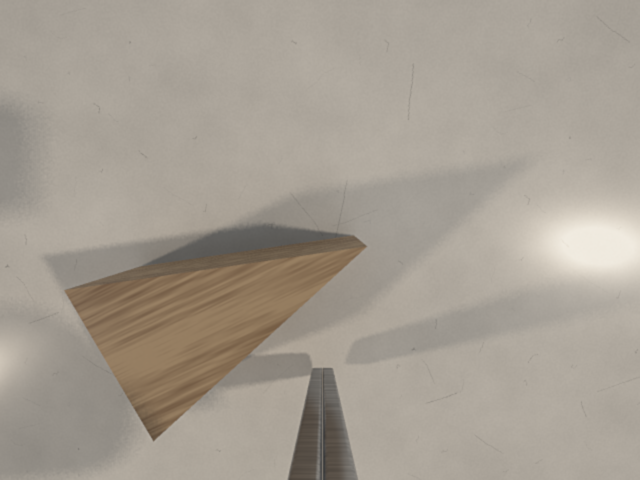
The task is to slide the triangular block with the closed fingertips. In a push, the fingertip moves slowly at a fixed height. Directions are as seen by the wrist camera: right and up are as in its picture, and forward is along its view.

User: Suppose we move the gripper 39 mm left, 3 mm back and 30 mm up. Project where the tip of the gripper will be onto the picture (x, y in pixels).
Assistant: (229, 306)

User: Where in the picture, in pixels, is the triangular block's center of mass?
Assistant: (214, 308)

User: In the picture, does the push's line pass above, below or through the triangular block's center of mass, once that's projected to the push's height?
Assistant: Through it

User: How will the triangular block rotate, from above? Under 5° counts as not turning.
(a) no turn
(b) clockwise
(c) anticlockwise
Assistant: a

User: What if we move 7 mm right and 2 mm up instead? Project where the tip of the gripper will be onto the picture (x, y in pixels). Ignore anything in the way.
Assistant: (339, 371)
